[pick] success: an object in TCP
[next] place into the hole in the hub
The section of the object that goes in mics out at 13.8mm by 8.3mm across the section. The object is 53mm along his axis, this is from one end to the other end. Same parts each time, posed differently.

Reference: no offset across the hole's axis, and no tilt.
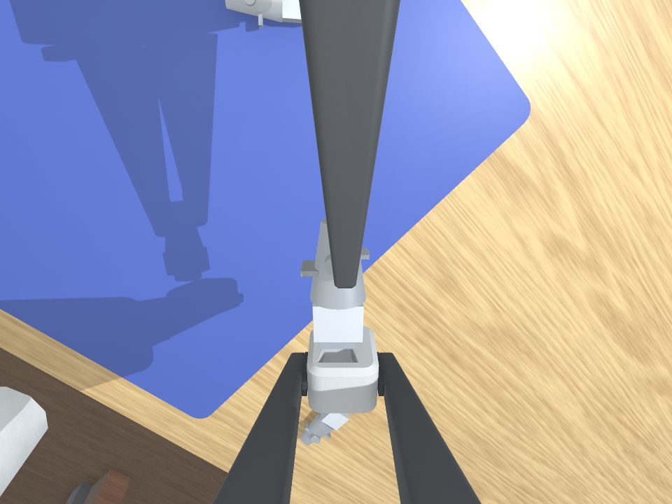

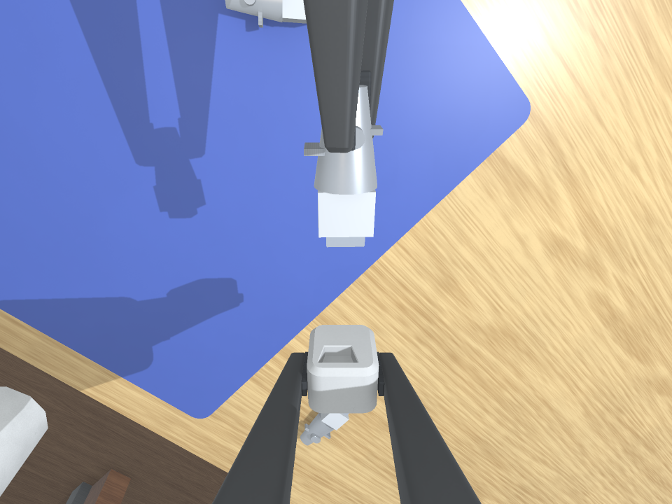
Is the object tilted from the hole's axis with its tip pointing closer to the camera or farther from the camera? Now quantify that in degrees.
Farther, 4°
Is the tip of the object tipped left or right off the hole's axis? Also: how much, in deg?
0°
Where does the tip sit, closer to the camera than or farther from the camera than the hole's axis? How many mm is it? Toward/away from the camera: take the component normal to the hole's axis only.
Farther, 2.3 mm
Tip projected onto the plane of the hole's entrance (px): (343, 350)

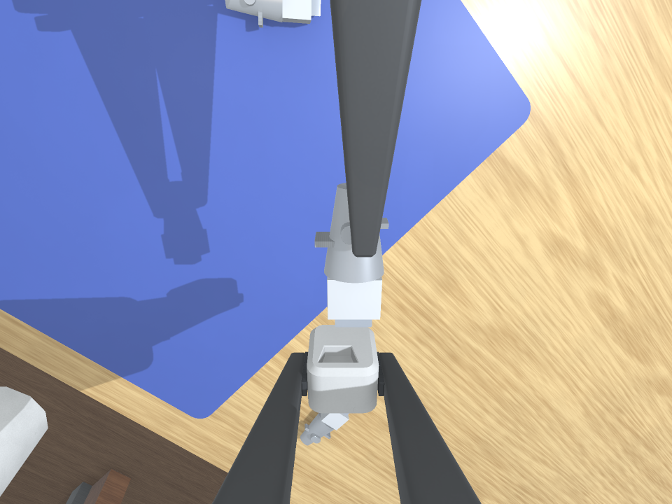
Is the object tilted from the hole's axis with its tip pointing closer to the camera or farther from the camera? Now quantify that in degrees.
0°
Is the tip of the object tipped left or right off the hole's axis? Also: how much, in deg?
0°
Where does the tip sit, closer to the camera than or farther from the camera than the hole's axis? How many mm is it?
Closer, 4.4 mm
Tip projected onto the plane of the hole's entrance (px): (352, 361)

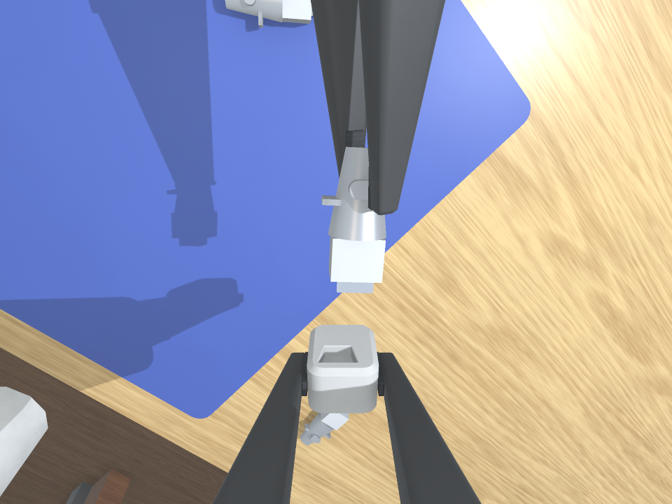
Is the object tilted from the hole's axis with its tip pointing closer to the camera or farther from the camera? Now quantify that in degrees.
Closer, 8°
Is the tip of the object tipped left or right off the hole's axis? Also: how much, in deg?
Left, 3°
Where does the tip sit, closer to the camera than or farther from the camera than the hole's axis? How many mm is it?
Farther, 1.8 mm
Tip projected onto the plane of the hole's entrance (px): (352, 351)

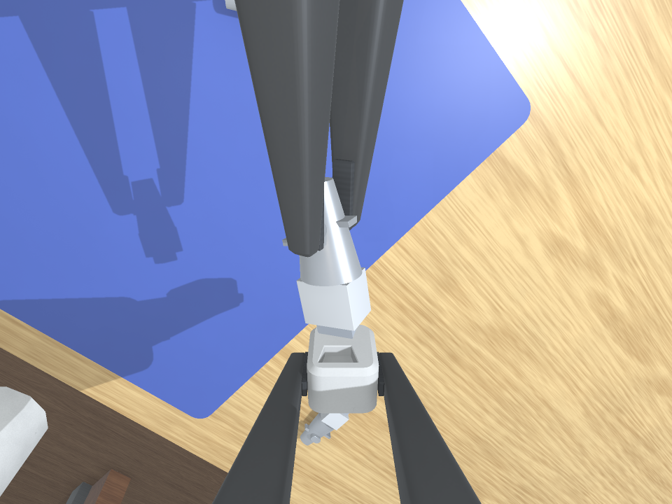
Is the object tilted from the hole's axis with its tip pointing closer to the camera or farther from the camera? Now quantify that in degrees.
Closer, 4°
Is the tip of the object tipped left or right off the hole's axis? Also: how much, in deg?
Right, 9°
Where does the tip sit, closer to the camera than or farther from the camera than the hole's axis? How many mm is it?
Closer, 16.2 mm
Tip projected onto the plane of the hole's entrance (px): (340, 381)
